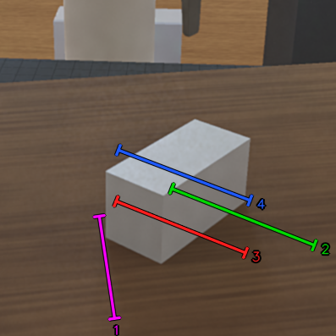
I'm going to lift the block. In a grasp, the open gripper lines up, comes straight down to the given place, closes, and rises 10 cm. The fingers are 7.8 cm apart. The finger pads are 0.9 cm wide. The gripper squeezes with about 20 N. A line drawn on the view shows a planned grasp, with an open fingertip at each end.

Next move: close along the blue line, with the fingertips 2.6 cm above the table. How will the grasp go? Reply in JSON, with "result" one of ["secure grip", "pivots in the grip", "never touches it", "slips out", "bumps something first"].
{"result": "secure grip"}
